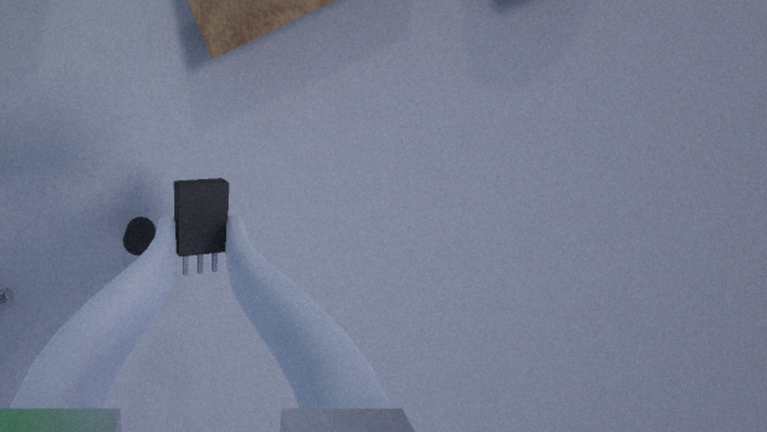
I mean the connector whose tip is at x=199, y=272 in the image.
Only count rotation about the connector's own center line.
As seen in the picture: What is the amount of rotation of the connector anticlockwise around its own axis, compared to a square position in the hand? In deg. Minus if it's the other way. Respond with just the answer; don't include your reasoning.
18
